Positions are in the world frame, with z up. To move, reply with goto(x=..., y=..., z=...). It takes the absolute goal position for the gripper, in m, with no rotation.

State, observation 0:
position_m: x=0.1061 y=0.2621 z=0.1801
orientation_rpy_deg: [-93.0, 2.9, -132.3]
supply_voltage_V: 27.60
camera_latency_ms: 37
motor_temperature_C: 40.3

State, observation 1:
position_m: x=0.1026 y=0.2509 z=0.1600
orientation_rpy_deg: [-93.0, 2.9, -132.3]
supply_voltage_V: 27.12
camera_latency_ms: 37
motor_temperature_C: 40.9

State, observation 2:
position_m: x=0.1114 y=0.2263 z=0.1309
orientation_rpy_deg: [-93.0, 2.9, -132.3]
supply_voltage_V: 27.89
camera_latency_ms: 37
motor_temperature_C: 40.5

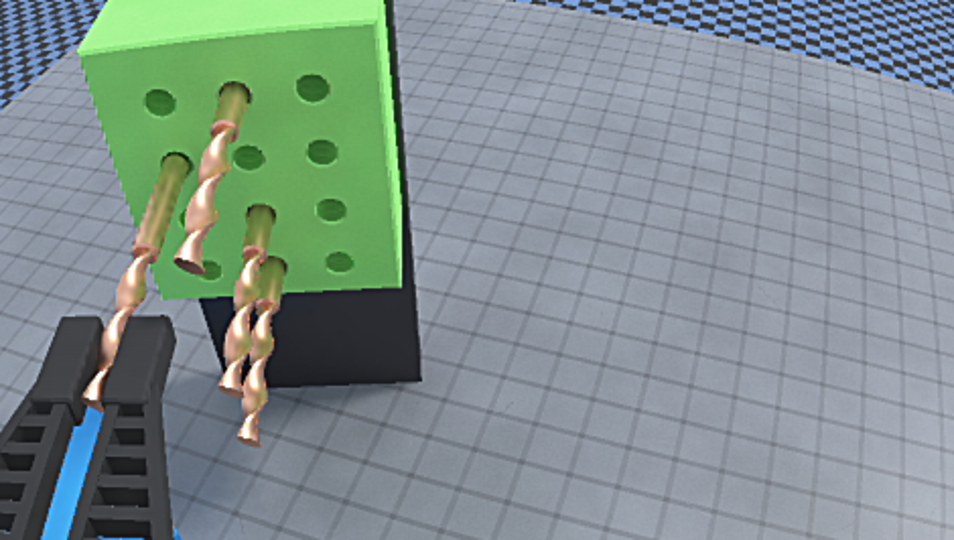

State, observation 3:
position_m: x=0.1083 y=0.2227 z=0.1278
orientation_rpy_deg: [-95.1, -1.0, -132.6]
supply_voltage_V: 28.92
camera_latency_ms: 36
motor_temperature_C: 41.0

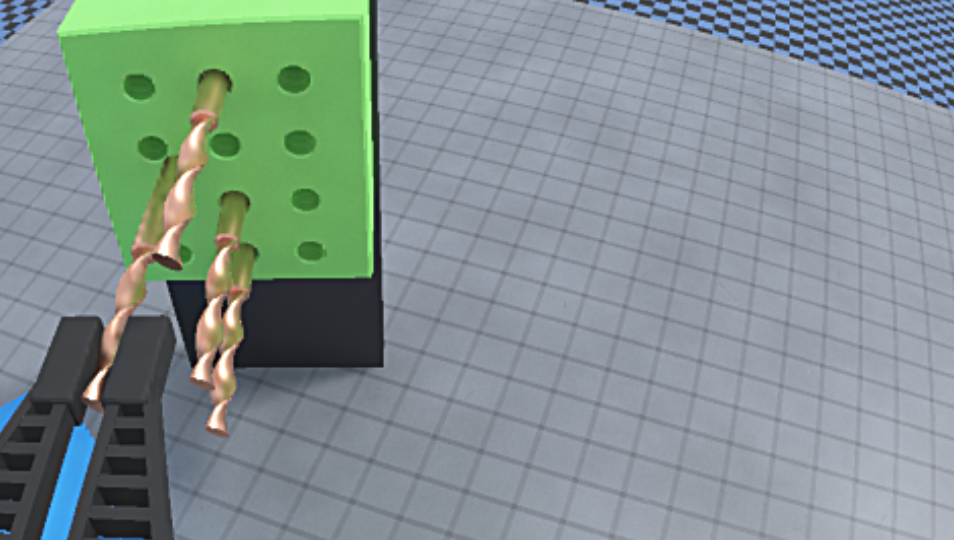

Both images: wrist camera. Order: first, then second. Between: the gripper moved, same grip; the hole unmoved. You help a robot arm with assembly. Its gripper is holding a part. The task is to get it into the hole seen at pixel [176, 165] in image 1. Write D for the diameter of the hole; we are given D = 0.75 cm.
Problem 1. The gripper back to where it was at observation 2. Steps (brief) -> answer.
Now at x=0.1083 y=0.2227 z=0.1278
Move by x=0.0031 y=0.0036 z=0.0031
x: 0.1083 + 0.0031 = 0.1114
y: 0.2227 + 0.0036 = 0.2263
z: 0.1278 + 0.0031 = 0.1309
Answer: goto(x=0.1114, y=0.2263, z=0.1309)
